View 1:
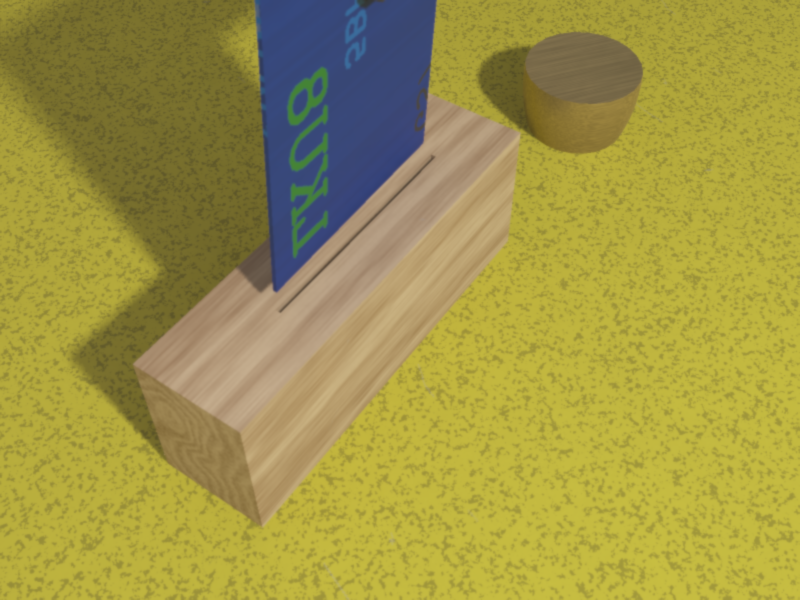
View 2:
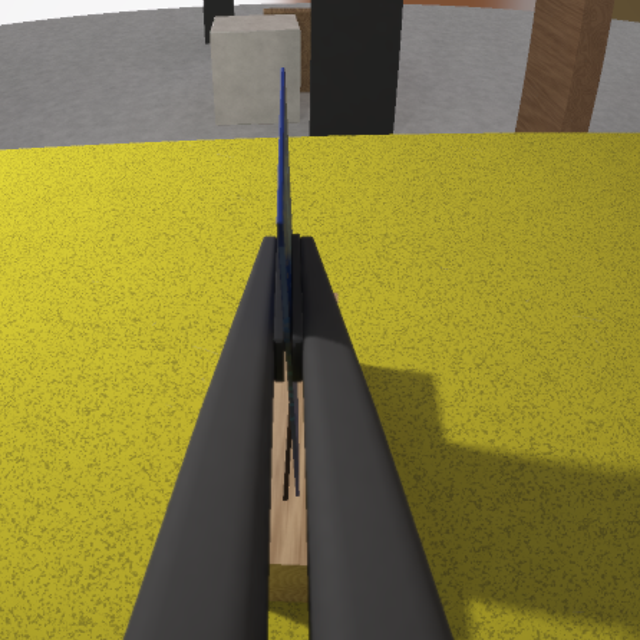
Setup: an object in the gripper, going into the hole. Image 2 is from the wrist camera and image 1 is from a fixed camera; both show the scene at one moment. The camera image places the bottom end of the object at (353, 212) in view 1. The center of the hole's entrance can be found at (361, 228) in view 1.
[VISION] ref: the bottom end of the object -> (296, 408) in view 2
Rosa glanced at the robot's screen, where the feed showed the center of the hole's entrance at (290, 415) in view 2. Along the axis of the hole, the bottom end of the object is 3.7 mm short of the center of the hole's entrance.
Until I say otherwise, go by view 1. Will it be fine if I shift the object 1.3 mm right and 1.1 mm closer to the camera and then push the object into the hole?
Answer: Not yet. Swing the object's rear end 3 deg left, pivoting on its tip. Turn it 3 deg clockwise, as seen from its rear end. Then make that move, and push it straight in.
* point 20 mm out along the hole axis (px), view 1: (357, 155)
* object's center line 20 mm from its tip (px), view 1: (356, 135)
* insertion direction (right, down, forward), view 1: [0.00, 0.64, 0.77]
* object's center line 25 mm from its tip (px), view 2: (293, 353)
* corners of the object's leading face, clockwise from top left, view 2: (294, 338), (297, 338), (299, 491), (295, 491)
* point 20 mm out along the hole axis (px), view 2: (290, 371)
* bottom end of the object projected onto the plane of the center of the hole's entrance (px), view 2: (296, 415)
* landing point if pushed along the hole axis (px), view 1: (354, 224)
